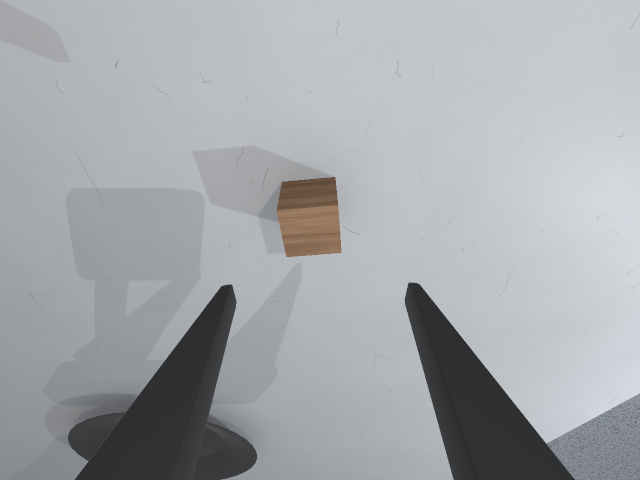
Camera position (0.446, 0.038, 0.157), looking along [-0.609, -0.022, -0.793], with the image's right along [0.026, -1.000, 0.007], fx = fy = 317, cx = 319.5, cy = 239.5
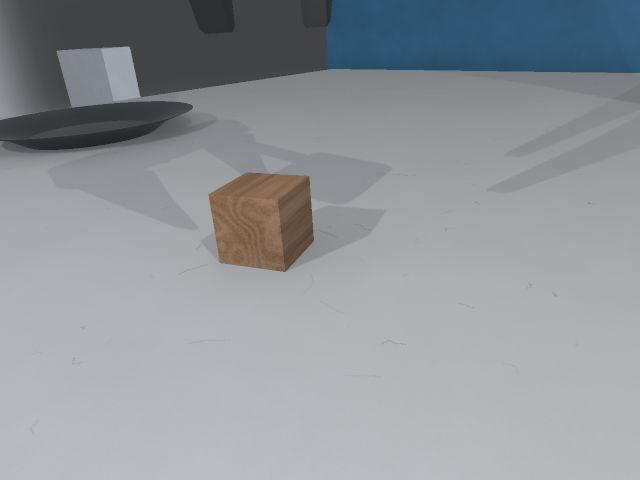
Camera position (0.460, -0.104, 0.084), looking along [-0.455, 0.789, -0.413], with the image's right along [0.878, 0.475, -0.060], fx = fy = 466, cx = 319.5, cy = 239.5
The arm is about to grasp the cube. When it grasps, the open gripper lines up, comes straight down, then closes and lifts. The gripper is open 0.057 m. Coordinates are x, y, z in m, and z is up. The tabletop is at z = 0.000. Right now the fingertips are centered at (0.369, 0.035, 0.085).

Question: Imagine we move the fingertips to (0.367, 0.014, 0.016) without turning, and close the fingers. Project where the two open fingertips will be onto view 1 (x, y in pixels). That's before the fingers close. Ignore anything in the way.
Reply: (303, 196) and (415, 195)

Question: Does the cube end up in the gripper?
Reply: No.

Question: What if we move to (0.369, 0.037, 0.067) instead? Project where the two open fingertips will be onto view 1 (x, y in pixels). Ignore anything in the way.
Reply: (239, 257) and (390, 256)

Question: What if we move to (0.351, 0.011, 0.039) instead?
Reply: (309, 249) and (427, 247)

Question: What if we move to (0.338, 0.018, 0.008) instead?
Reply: (298, 232) and (396, 231)

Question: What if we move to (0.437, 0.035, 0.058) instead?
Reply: (219, 42) and (433, 39)

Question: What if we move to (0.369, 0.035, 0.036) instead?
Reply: (256, 213) and (382, 212)

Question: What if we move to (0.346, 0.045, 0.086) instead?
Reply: (214, 338) and (367, 336)

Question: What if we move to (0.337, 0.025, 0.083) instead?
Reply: (272, 347) and (416, 345)
